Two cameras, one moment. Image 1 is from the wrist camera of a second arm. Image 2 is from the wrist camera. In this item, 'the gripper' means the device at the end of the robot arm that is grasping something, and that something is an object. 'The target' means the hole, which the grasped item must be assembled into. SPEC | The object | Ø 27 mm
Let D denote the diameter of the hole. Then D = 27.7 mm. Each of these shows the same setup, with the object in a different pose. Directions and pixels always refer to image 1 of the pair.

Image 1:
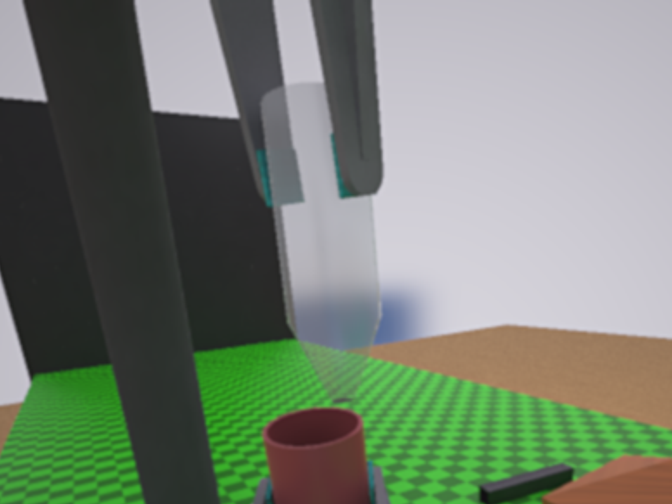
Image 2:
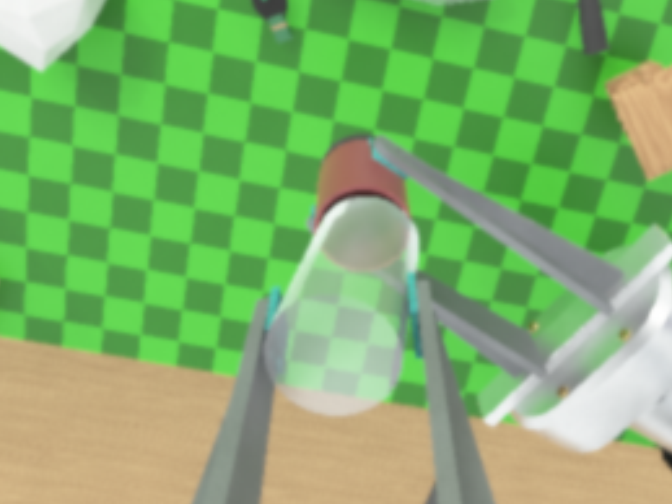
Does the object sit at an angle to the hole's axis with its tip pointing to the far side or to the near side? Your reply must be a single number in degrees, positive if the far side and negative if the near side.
-10
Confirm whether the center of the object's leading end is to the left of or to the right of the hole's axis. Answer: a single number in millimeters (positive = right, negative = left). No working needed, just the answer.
9.9
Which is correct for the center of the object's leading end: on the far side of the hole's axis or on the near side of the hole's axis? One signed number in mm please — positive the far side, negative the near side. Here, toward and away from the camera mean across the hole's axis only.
1.5
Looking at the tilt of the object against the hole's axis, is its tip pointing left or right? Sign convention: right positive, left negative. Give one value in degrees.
-1
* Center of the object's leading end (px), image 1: (343, 400)

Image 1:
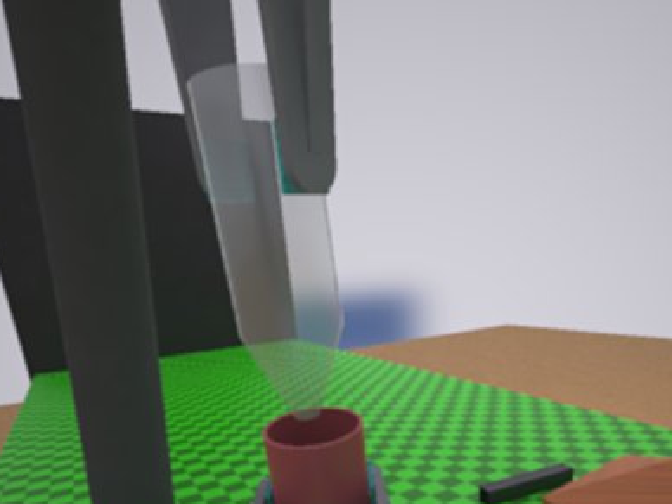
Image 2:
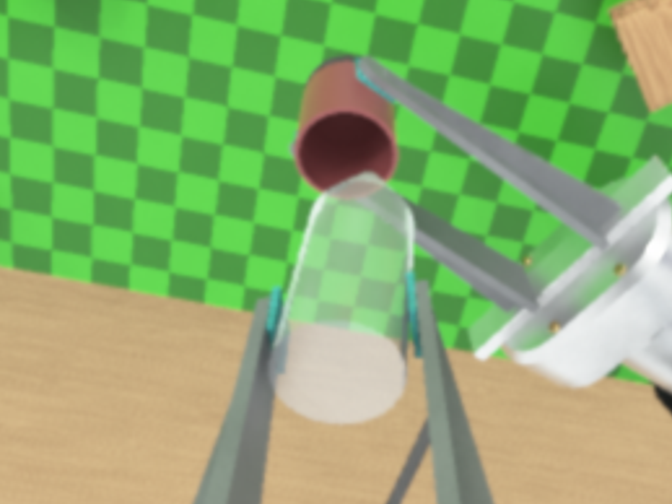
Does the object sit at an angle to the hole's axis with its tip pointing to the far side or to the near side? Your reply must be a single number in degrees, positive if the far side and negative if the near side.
-5
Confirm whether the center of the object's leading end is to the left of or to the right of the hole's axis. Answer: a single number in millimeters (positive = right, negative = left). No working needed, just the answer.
-1.2
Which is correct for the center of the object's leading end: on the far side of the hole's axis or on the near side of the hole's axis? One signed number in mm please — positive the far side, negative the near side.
-8.4
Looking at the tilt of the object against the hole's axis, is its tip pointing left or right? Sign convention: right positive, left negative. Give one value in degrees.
2
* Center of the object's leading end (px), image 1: (307, 415)

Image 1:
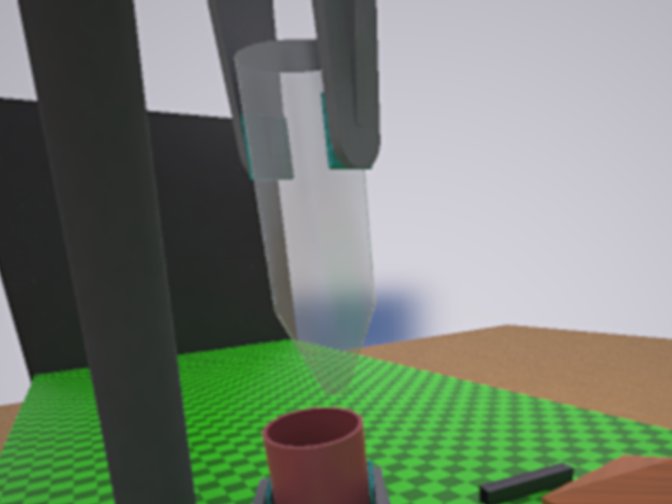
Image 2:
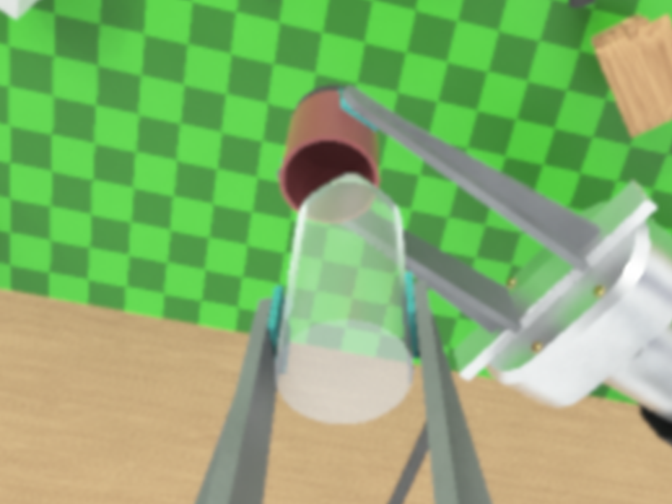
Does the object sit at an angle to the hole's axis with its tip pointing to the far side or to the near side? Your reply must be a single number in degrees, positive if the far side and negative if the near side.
0
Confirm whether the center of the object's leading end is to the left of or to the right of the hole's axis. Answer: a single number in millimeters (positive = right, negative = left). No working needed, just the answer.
8.0
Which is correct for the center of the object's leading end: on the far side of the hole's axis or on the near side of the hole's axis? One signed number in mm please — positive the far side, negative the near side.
-2.8
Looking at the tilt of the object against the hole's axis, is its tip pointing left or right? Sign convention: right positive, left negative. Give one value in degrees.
0
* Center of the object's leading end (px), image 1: (336, 390)

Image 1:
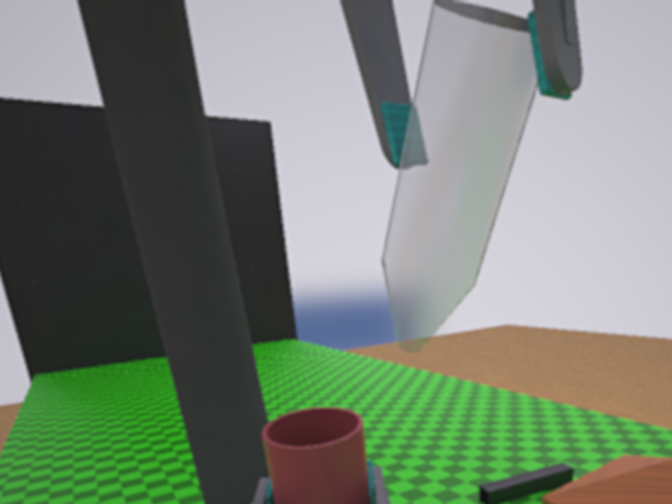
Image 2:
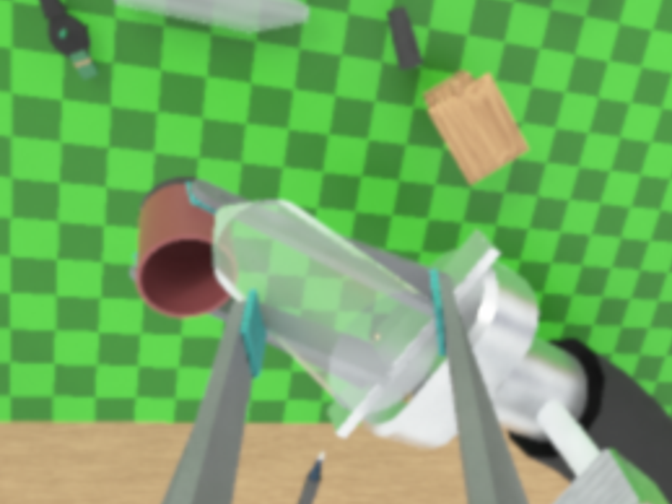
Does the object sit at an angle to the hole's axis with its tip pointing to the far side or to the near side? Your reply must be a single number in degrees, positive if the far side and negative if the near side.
13
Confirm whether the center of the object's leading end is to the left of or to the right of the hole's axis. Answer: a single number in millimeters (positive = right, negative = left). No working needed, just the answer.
31.1
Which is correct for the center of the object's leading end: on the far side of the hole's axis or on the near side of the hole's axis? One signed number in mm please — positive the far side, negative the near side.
8.1
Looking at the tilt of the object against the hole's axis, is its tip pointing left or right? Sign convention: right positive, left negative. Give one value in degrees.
-15
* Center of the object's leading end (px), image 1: (409, 347)
